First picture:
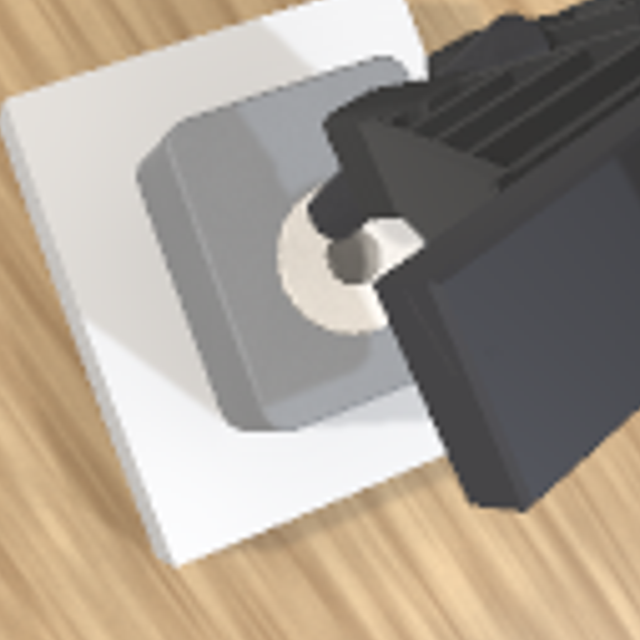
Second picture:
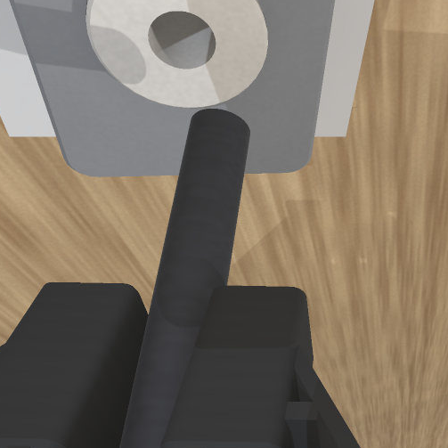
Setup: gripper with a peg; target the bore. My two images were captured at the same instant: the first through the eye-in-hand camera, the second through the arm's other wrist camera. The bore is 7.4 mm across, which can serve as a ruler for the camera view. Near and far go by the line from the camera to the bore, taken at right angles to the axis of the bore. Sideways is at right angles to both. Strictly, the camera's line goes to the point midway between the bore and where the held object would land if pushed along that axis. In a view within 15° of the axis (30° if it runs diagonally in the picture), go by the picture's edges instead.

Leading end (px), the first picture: [333, 214]
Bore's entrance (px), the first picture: [353, 256]
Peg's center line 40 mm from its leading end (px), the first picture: [497, 64]
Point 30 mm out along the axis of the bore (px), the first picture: [435, 226]
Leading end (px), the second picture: [220, 128]
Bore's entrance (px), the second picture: [182, 41]
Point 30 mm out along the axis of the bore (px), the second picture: [200, 243]
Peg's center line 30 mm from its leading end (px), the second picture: [174, 379]
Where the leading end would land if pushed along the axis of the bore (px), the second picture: [214, 83]
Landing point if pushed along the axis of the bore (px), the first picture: [314, 223]

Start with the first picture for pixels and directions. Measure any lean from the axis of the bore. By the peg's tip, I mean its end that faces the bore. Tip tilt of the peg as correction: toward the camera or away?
As correction, the tip should be tilted 14° away from the camera.

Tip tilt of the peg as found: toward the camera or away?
As found, the tip is tilted 14° toward the camera.

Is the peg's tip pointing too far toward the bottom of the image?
Yes

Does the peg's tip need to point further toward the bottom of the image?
No

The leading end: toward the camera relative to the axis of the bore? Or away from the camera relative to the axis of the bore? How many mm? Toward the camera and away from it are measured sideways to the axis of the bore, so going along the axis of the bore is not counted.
Toward, 3.2 mm

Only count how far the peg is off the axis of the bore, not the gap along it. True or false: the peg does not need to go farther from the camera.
False
